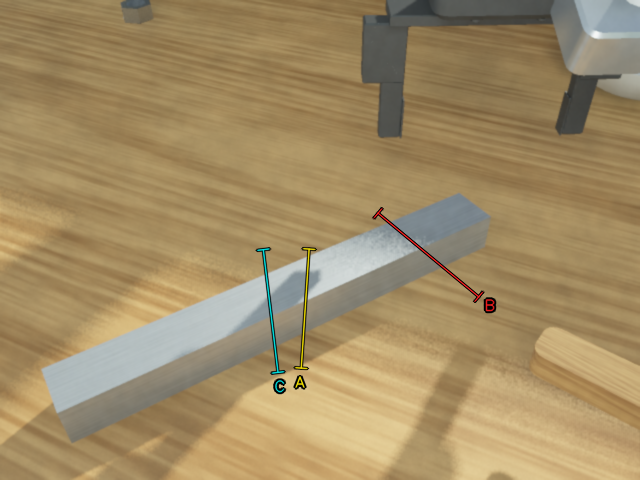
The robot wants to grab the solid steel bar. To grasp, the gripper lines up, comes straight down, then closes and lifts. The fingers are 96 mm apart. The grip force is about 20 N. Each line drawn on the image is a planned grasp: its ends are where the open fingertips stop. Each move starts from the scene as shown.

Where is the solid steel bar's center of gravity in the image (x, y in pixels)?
(294, 299)

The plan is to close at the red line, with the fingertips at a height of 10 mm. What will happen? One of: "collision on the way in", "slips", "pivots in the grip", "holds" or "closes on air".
pivots in the grip

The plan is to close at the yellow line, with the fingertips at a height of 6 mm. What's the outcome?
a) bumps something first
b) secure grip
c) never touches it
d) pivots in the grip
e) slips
d
